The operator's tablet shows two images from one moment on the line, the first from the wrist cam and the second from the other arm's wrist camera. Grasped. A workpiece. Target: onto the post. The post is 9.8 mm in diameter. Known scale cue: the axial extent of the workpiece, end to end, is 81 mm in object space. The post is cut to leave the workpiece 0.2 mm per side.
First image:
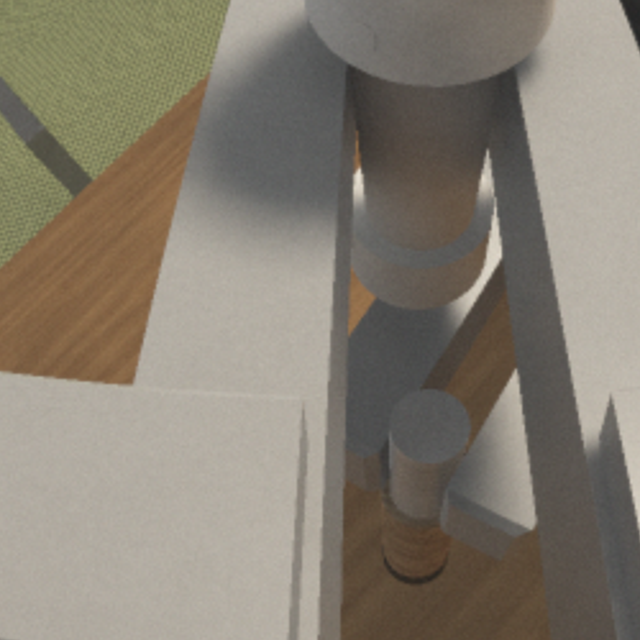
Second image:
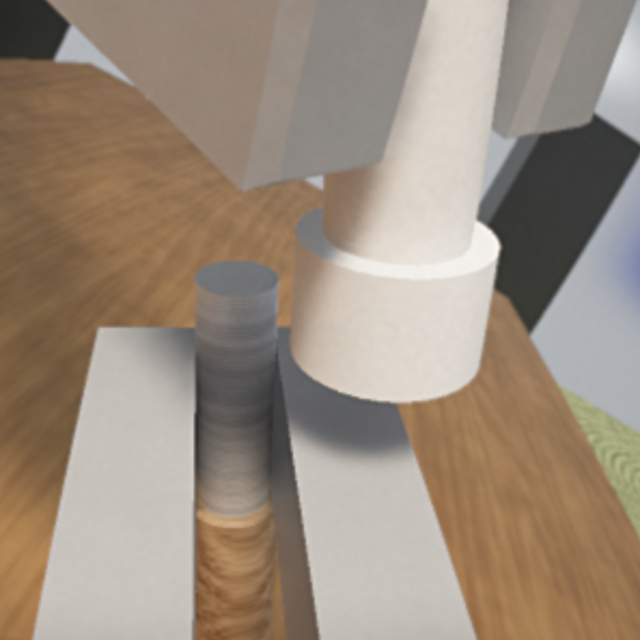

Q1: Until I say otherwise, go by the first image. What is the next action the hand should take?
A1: Move the workpiece 3.1 mm right and 24.0 mm closer to the camera. Then push it straight on.
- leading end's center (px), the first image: (417, 249)
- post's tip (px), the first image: (429, 425)
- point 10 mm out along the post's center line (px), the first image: (432, 399)
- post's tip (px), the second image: (236, 277)
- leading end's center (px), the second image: (385, 350)
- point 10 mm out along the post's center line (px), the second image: (237, 196)
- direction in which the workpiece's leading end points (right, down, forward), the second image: [-0.01, 0.91, 0.42]
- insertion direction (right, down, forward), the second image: [-0.01, 0.91, 0.42]
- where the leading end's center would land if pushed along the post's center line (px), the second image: (382, 367)
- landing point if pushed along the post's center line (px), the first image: (417, 256)
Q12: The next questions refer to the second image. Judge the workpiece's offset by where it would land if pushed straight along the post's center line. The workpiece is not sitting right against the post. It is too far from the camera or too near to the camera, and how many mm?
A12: Too near to the camera, by 18.2 mm.
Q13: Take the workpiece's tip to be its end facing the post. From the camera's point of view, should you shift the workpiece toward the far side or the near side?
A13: The far side
